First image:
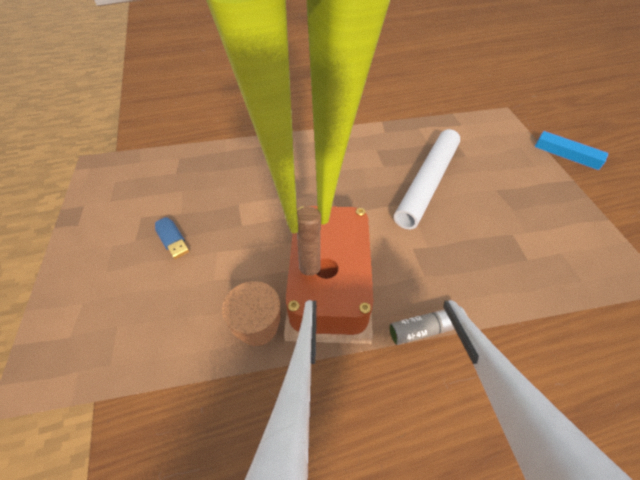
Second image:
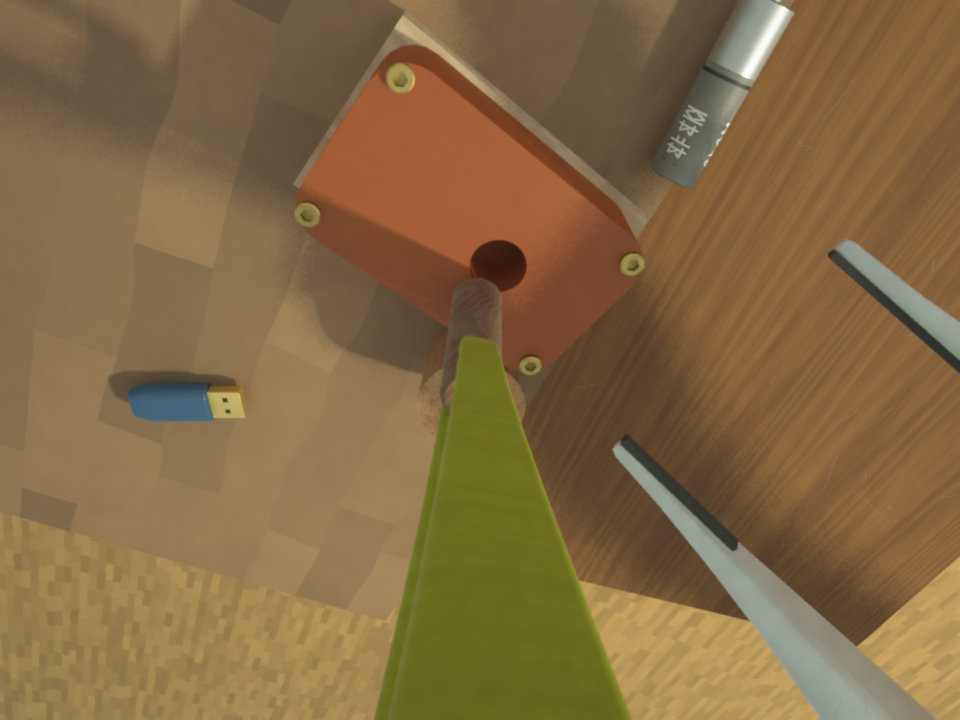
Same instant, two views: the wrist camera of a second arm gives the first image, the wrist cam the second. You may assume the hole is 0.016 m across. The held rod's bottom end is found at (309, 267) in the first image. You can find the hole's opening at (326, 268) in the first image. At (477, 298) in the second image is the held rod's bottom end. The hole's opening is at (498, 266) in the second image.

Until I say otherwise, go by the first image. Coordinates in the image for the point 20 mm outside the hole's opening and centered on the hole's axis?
(326, 250)
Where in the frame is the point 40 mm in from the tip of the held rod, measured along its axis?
(308, 225)
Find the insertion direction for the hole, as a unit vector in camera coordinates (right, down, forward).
[0.00, 0.61, 0.79]
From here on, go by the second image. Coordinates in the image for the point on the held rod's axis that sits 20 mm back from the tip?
(474, 332)
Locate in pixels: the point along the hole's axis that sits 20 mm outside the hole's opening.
(500, 301)
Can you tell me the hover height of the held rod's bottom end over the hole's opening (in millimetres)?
1.5 mm
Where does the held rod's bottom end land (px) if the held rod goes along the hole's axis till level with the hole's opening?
(477, 295)
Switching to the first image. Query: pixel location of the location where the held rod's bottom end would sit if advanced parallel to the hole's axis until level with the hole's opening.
(309, 269)
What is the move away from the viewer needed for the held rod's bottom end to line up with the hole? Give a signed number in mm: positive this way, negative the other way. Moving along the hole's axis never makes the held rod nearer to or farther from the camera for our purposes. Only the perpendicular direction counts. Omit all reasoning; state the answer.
0.5
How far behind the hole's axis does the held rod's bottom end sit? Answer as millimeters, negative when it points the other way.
-0.5
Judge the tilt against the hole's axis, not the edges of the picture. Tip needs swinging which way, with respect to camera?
Away from the camera.
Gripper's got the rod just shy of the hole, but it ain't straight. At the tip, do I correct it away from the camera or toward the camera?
Away
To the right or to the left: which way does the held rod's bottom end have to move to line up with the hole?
Right
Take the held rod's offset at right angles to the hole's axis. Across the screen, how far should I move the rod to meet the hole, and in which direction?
10.8 mm to the right
